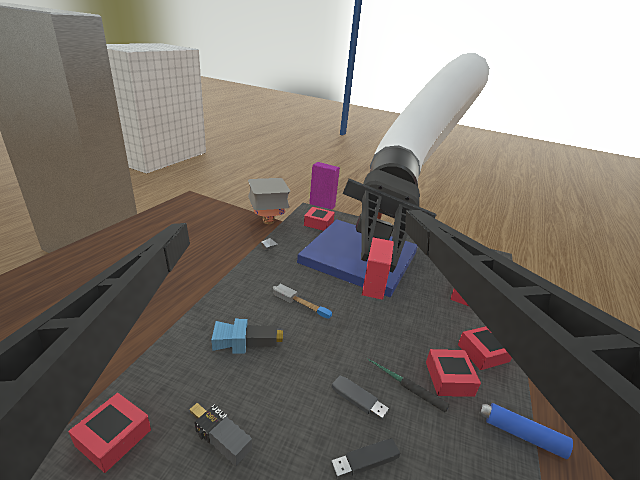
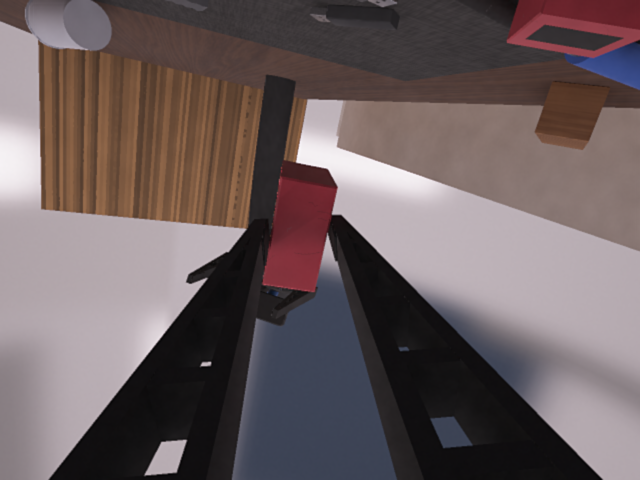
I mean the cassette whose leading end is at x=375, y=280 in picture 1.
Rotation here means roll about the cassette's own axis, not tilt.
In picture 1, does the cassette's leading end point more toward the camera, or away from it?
Toward

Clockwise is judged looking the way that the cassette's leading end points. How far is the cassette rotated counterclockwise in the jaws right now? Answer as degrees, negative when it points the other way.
-14

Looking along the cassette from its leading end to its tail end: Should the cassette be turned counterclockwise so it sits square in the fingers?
No

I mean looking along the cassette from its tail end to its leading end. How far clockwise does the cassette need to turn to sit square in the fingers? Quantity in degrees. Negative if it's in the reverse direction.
-14
